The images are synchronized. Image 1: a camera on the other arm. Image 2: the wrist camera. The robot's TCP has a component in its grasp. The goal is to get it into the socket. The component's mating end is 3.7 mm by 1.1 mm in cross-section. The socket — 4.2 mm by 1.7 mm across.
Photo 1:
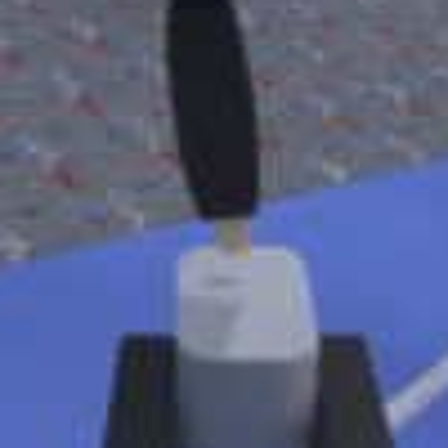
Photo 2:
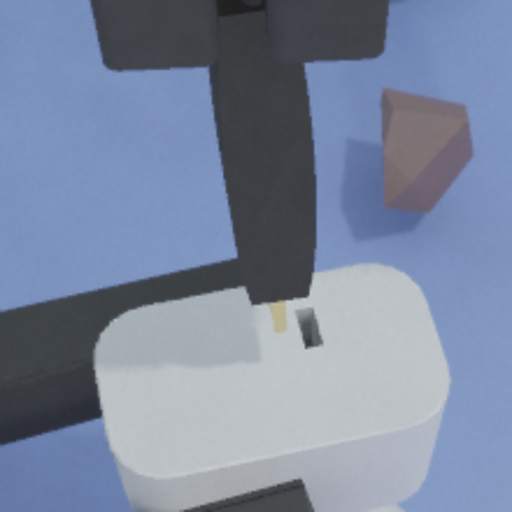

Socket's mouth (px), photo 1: (219, 282)
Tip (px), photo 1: (236, 252)
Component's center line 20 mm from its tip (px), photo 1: (213, 104)
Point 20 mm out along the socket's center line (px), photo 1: (222, 139)
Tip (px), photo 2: (277, 316)
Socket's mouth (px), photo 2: (309, 326)
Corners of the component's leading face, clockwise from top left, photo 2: (268, 301), (281, 299), (287, 332), (274, 334)
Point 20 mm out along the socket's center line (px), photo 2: (312, 189)
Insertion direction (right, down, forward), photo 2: [0.01, 0.44, 0.90]
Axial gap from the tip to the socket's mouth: 6.1 mm
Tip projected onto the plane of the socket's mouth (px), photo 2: (278, 352)
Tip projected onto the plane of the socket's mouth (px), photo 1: (235, 294)

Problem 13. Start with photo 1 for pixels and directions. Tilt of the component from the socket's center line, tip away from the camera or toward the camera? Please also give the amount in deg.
1.0° away

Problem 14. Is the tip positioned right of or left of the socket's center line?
Right

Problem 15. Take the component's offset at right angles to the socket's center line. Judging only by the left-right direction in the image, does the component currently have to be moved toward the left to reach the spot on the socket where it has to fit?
Yes

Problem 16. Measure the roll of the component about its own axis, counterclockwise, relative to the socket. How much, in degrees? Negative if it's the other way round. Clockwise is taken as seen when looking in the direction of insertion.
-4.2

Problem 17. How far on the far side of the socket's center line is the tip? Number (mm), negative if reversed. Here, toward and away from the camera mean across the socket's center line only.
-3.2

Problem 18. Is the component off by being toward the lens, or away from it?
Toward the lens, 3.2 mm.

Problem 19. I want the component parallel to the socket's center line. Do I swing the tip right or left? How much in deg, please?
9.0° left

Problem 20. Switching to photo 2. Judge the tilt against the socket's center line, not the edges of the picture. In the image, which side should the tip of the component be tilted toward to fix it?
Left

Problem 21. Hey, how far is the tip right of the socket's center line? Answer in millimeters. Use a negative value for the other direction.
-2.7
